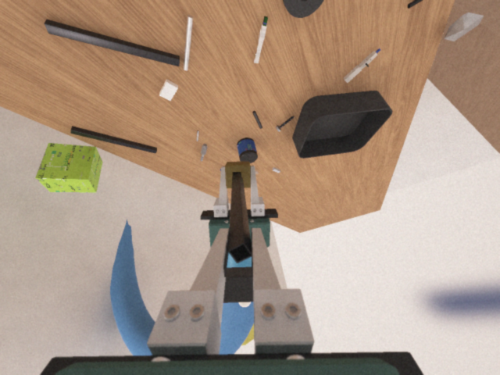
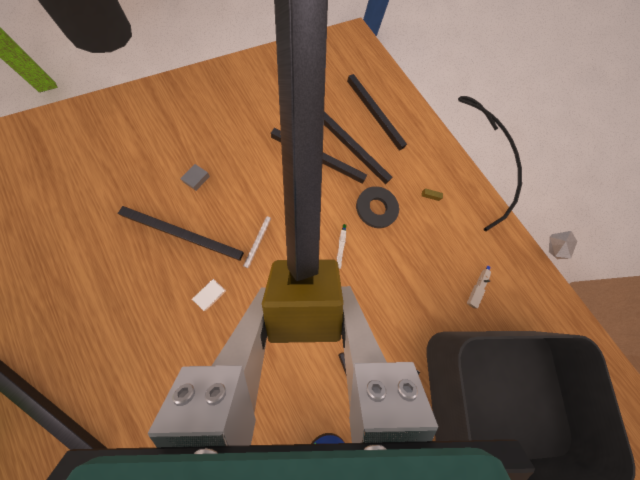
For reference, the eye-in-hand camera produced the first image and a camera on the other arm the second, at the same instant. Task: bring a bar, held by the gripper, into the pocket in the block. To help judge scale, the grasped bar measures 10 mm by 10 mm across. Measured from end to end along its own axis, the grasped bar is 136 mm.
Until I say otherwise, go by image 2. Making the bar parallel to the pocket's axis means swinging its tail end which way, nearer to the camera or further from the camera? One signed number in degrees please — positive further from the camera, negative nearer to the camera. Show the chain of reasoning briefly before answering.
Tip at (302, 270)
50 mm back along its center line: (301, 140)
If it were straight, that would be at (295, 140)
The difference has a component of 0.5 px nearer to the camera
At about 0.48 px/mm, that's 0.5 / 0.48 = 1.0 mm
Its tail end leans asin(1.0 / 50) = 1° that way, so its tip points further from the camera
Answer: 1
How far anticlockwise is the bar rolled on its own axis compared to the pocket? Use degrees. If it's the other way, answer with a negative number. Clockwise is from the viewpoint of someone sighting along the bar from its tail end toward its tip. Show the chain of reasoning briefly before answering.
Across its tip, its midline runs from (291, 274) to (313, 267)
Matched to the pocket, that would run from (290, 270) to (314, 270)
So it's rolled about 28° anticlockwise
Answer: 28
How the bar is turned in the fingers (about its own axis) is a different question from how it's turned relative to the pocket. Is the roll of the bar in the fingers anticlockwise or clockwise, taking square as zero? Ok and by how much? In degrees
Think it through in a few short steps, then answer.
Across its tip, its midline runs from (291, 274) to (313, 267)
Square in the fingers, that would run from (290, 270) to (314, 270)
So it's rolled about 28° anticlockwise
Answer: 28° anticlockwise
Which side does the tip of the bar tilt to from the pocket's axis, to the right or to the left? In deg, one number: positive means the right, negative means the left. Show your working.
Tip at (302, 270)
50 mm back along its center line: (301, 140)
If it were straight, that would be at (295, 140)
The difference has a component of 5.9 px to the right
At about 3.28 px/mm, that's 5.9 / 3.28 = 1.8 mm
Its tail end leans asin(1.8 / 50) = 2° that way, so its tip points to the left
Answer: -2
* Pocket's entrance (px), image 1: (236, 176)
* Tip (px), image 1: (237, 178)
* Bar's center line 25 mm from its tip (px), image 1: (237, 184)
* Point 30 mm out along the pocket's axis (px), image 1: (236, 183)
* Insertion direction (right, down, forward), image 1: [-0.03, -0.33, 0.94]
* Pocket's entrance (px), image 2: (300, 276)
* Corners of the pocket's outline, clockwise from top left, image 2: (289, 268), (313, 268), (313, 284), (287, 284)
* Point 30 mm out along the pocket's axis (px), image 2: (297, 211)
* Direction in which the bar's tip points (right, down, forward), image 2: [-0.03, 0.86, 0.52]
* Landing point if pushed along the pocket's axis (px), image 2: (303, 278)
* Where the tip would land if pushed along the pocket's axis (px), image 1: (237, 177)
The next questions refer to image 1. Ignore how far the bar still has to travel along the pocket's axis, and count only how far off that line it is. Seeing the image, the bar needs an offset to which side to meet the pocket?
The left
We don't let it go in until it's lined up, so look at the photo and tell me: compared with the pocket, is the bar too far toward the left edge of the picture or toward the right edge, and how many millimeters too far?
Toward the right edge, 1.2 mm
